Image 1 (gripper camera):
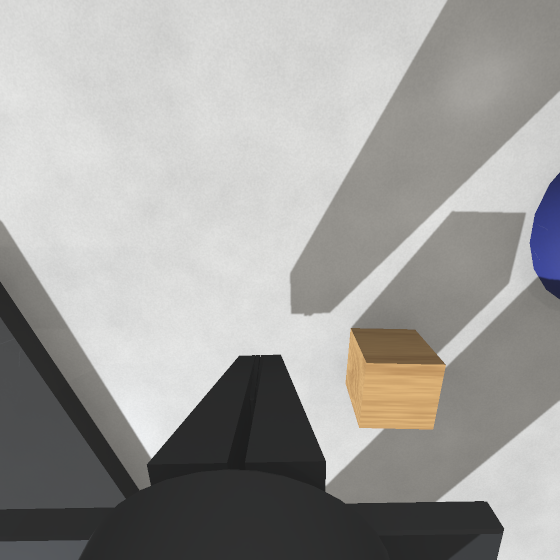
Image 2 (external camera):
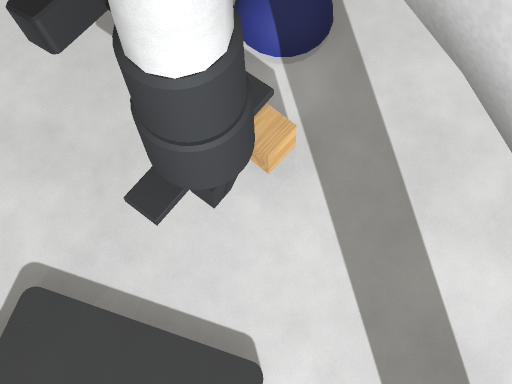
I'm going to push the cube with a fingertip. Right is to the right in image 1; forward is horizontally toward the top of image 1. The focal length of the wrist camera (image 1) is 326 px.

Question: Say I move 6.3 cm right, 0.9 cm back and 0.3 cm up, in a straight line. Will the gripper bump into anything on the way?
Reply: Yes.
